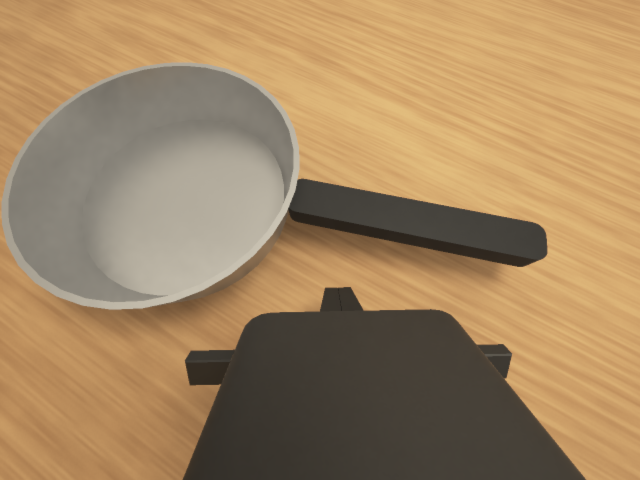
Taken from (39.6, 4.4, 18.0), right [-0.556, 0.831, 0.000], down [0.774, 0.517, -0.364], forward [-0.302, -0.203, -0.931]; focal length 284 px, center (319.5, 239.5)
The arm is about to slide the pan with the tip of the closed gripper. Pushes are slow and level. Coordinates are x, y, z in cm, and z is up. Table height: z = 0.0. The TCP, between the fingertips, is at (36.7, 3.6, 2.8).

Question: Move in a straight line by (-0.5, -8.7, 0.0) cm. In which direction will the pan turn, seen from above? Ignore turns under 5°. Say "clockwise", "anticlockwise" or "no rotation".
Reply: no rotation

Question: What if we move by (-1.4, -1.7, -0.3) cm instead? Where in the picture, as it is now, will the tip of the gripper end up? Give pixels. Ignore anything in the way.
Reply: (325, 257)

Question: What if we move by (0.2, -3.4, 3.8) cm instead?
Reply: (273, 236)
